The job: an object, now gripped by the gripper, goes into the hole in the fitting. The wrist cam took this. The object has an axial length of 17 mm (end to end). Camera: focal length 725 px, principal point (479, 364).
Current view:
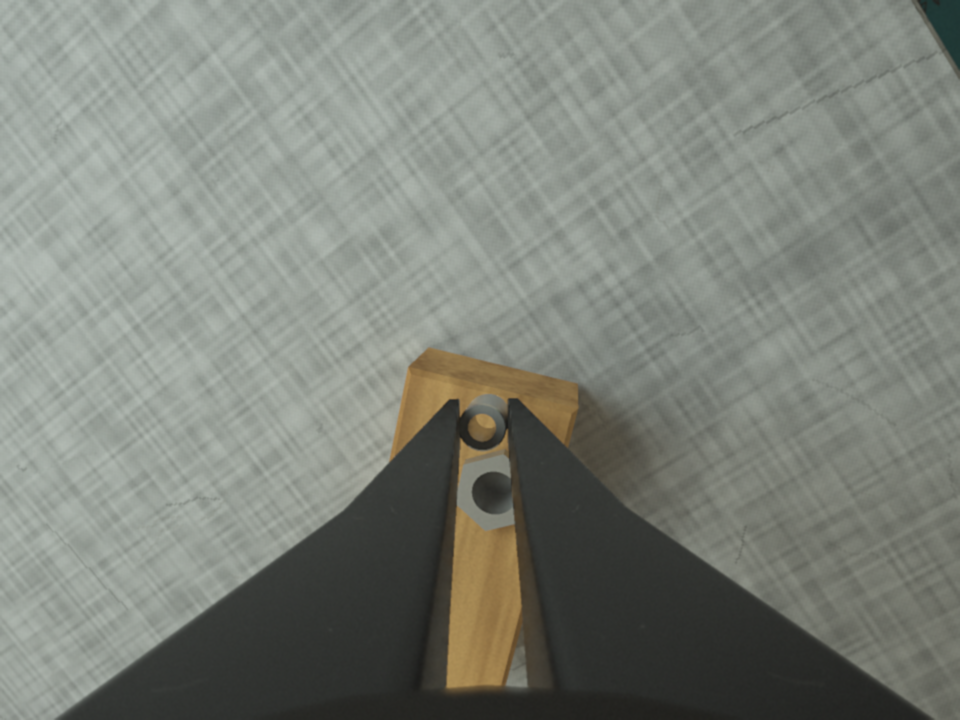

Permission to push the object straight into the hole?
Not yet. Swing the object's tail end 7° further from the camera, pivoting on its leading end. Move the object 8 mm to the right and 22 mm further from the camera. Then push it straight in.
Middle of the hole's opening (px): (494, 493)
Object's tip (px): (488, 415)
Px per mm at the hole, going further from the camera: 3.6
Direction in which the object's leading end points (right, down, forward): [0.10, -0.09, 0.99]
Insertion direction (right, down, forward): [0.13, -0.21, 0.97]
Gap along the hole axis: 8 mm
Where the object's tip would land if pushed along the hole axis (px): (492, 406)
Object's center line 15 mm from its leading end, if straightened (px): (480, 434)
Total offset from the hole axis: 23 mm
